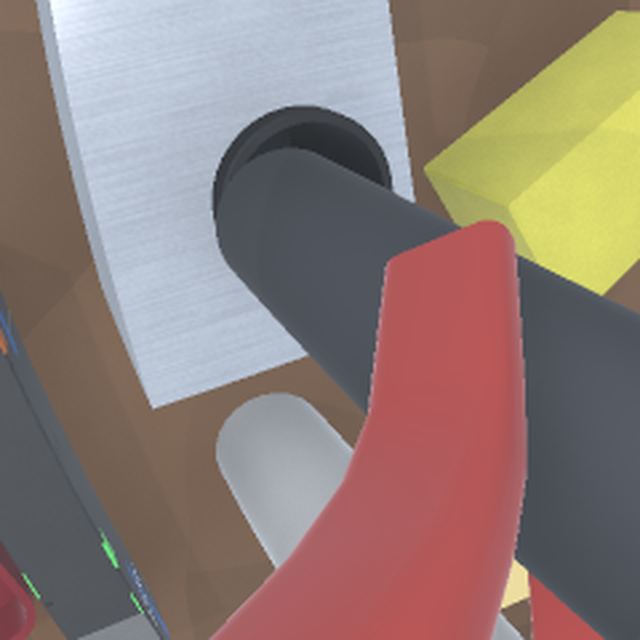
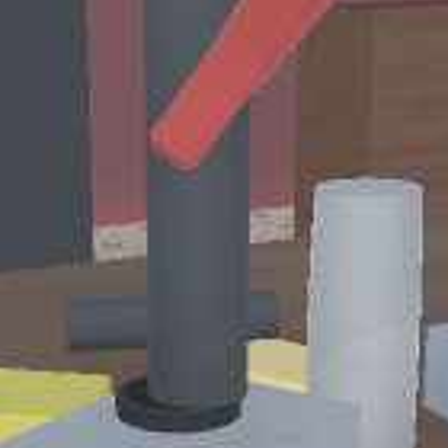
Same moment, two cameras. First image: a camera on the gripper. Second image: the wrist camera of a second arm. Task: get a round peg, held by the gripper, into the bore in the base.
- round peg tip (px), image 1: (286, 220)
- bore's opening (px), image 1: (311, 203)
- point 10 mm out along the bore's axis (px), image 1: (337, 220)
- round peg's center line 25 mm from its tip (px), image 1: (356, 274)
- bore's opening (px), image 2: (178, 390)
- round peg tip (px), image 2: (198, 391)
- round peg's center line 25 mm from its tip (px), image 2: (197, 282)
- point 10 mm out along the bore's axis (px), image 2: (177, 348)
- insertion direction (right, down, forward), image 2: [0.03, 0.95, 0.32]
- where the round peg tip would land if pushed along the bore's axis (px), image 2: (198, 392)
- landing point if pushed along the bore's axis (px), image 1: (286, 220)
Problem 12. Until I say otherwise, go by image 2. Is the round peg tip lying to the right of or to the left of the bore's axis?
right
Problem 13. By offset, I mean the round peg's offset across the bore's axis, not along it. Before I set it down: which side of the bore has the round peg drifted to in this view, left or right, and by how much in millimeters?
Right, 4.5 millimeters
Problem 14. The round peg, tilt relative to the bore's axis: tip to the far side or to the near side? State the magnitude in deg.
0°
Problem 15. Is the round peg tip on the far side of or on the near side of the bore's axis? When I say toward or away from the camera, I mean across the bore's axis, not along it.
near side
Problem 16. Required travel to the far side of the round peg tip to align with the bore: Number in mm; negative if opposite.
1.3
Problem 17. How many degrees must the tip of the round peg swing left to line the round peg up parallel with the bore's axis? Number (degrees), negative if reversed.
0
